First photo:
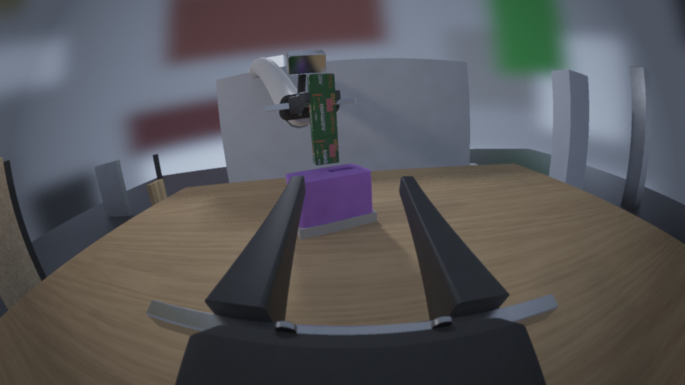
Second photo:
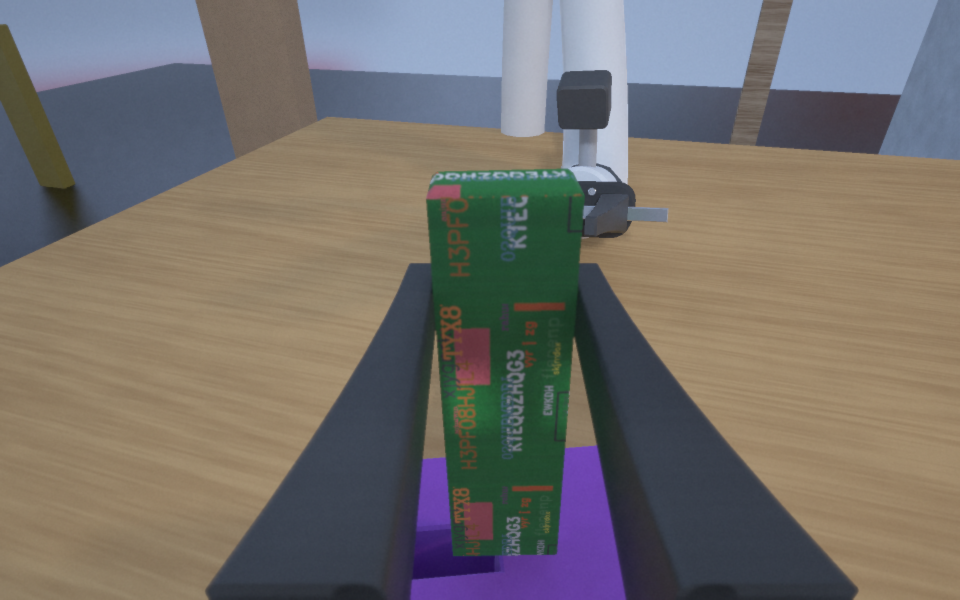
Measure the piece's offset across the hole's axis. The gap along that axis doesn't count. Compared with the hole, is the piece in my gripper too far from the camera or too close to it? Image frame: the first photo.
It's too close to the camera.

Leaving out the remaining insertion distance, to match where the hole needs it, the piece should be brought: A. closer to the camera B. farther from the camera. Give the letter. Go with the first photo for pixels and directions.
B

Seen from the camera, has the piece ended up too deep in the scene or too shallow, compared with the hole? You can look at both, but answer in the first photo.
Too shallow

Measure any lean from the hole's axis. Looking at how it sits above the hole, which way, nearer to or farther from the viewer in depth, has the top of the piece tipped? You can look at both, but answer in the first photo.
Toward the viewer

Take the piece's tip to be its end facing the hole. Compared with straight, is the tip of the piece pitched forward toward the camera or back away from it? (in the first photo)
The tip is pitched back away from the camera.

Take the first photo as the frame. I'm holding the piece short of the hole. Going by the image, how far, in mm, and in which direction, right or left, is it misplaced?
16.0 mm, left

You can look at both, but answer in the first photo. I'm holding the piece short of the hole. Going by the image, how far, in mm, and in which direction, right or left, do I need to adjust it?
16.0 mm, right

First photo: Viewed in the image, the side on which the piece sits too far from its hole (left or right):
Left
